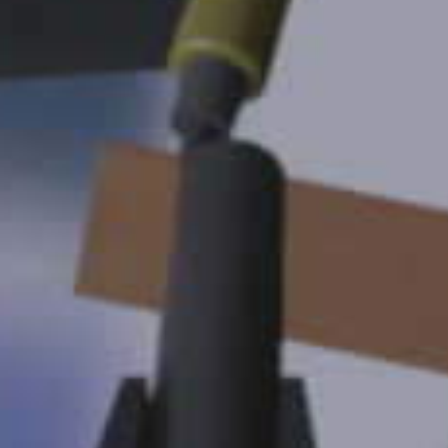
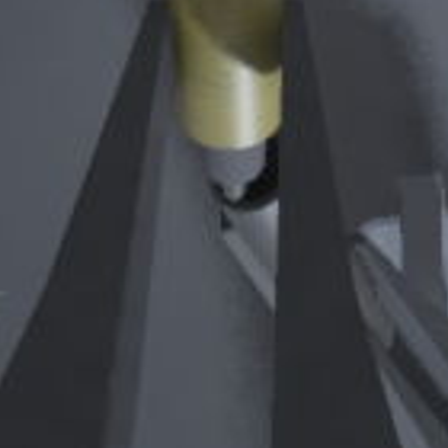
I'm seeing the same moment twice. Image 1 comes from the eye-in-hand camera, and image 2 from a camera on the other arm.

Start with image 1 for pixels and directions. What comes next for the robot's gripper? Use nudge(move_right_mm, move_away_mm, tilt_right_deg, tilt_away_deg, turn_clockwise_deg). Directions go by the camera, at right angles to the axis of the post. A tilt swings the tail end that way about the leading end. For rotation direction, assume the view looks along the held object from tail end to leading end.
nudge(-5.8, 3.3, -7, 19, 0)
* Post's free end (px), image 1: (188, 164)
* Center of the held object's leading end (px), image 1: (232, 179)
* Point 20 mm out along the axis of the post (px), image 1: (145, 302)
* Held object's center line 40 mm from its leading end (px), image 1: (214, 433)
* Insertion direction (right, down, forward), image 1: [0.22, -0.79, 0.58]
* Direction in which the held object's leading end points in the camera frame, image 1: [0.03, -0.59, 0.81]
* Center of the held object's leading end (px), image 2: (252, 166)
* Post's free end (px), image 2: (234, 191)
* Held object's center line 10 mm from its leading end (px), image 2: (274, 202)
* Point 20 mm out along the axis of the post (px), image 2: (237, 289)
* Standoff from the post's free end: 2.4 mm
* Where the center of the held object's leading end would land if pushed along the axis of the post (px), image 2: (251, 154)
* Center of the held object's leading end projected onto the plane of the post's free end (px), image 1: (237, 164)
